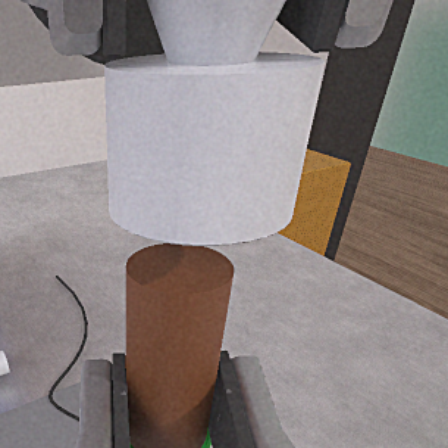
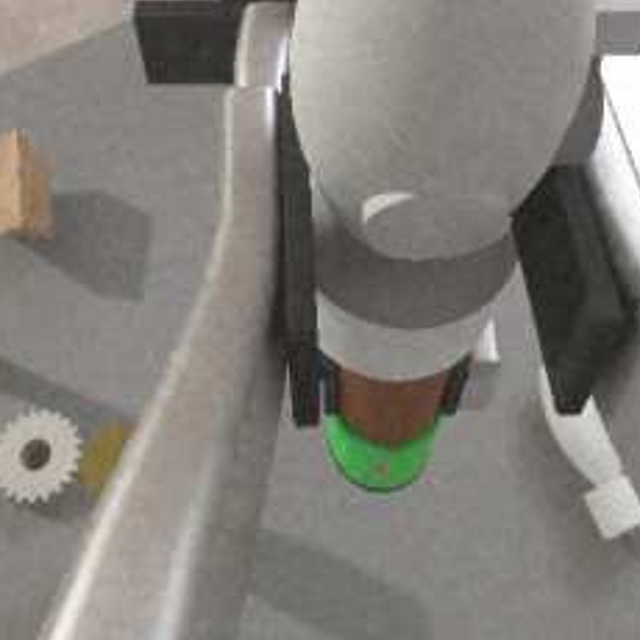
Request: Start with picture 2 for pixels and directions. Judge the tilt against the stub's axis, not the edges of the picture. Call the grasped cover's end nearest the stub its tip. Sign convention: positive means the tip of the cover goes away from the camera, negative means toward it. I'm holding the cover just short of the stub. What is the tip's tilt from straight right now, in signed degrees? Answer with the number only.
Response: 2
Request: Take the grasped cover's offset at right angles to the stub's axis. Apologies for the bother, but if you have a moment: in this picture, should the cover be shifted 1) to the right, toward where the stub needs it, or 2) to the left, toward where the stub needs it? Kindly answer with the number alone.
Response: 1
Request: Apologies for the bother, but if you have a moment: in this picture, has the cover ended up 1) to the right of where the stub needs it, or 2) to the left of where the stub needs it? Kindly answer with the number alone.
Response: 2
